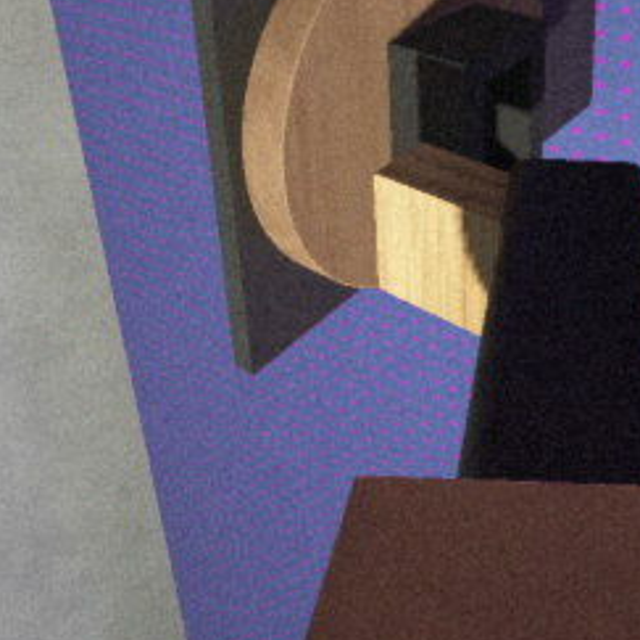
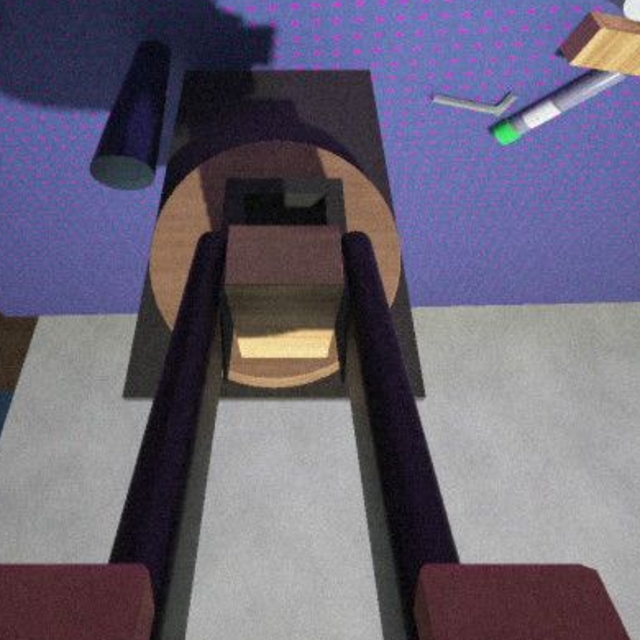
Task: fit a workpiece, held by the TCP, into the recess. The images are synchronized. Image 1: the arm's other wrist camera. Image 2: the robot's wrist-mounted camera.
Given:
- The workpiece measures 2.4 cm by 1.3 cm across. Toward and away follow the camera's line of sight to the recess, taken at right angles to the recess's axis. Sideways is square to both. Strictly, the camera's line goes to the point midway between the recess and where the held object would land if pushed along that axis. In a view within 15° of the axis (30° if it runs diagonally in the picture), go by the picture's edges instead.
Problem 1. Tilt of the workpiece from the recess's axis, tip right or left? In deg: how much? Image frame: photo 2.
0°
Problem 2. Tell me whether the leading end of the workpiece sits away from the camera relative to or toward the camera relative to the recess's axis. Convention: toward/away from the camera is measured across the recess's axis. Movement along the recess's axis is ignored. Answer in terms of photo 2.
toward
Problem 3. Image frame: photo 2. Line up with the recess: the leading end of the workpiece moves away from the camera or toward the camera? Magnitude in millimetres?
away, 39 mm
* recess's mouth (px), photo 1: [507, 128]
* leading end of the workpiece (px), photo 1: [399, 213]
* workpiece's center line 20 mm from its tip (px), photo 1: [486, 249]
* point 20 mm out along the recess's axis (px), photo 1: [583, 152]
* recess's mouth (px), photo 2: [284, 217]
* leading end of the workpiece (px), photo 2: [284, 333]
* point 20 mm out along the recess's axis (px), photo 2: [284, 186]
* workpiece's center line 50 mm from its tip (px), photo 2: [284, 263]
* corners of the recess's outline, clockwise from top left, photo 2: [242, 193], [325, 193], [328, 242], [239, 242]
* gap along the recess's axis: 2 mm
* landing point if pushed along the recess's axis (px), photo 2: [284, 335]
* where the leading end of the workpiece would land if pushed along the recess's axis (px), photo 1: [392, 210]
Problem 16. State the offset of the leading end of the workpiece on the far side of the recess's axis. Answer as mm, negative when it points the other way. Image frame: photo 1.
-31
